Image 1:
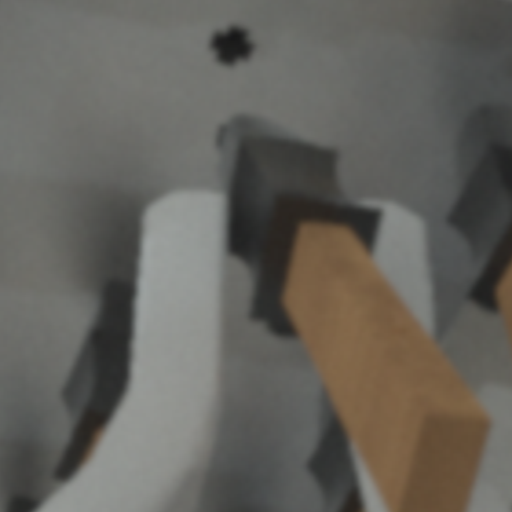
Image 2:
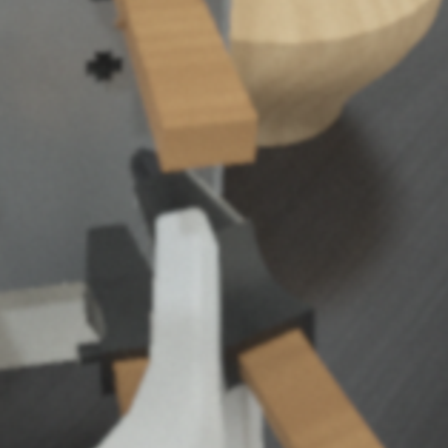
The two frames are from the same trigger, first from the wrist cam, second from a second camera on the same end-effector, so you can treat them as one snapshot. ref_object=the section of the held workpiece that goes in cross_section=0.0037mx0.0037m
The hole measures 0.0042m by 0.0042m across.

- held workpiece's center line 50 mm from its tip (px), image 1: (417, 430)
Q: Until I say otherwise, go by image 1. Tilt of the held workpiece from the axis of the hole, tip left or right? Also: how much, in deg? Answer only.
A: left, 10°
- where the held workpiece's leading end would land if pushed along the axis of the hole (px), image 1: (228, 35)
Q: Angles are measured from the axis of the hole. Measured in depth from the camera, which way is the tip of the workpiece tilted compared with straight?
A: Away from the camera
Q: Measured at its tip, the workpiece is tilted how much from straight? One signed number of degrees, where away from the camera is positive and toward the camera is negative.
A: +11°
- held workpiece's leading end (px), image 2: (139, 154)
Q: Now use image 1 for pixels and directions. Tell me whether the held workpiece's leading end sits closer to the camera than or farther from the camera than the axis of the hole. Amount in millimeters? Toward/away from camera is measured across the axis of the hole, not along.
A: closer, 1.1 mm
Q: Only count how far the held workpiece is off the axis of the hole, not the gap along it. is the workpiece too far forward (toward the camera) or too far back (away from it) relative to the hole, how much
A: too far forward, 1.1 mm
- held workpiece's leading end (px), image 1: (233, 129)
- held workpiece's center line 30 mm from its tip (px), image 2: (280, 370)
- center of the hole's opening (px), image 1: (231, 45)
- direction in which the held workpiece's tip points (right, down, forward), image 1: [-0.17, -0.33, 0.93]
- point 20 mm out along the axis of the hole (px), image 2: (135, 175)
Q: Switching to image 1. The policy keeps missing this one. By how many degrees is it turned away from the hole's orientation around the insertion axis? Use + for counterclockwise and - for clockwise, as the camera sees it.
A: 9°
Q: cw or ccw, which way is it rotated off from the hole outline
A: ccw
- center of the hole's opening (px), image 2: (104, 66)
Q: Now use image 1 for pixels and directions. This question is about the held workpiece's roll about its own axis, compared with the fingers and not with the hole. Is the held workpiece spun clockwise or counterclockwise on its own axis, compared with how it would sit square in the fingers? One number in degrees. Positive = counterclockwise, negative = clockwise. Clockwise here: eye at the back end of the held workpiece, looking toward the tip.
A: -8
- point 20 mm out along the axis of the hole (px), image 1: (238, 157)
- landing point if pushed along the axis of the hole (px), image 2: (112, 60)
